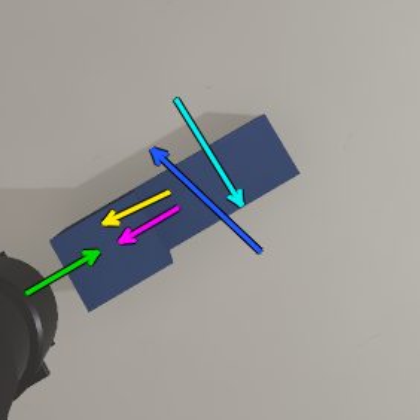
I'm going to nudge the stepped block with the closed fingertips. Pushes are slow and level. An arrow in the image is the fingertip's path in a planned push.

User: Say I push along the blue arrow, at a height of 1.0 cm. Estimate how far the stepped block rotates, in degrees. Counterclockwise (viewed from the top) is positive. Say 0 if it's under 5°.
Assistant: 52
